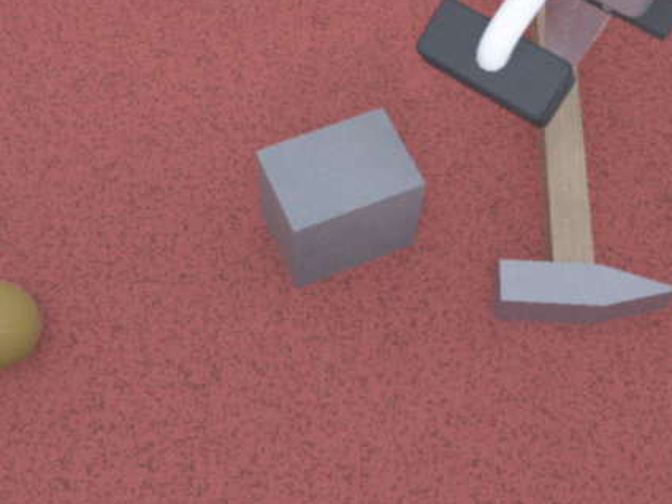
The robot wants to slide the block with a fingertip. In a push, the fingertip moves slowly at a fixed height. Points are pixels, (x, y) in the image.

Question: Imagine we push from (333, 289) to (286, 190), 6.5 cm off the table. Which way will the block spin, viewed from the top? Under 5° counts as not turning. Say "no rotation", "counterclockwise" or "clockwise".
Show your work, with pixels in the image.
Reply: In the image, it goes mostly up.
The center of mass is at (338, 200). Projected to the push's height, it's at (339, 178).
The push's line passes left of the center of mass.
Pushing up, left of the center of mass, turns it clockwise.
Answer: clockwise
